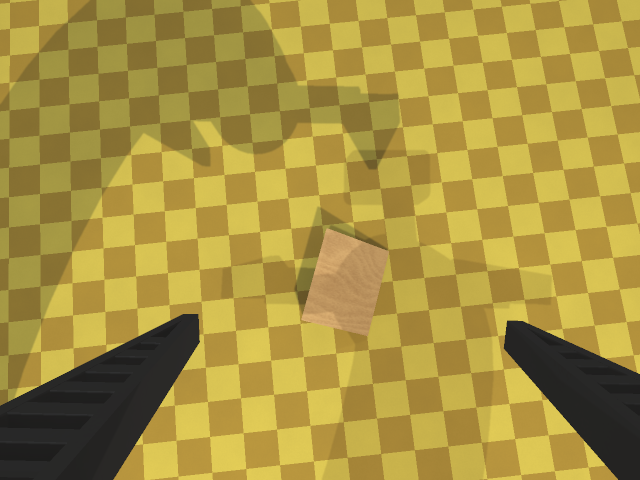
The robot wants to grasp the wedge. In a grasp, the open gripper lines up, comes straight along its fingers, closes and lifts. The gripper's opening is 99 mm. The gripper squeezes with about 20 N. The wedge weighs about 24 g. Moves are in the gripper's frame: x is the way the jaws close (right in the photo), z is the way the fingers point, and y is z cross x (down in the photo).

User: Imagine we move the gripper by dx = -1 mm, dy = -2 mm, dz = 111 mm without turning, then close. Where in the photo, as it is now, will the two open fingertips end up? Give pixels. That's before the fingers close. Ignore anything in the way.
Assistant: (253, 247) and (421, 250)

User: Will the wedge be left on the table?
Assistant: Yes.
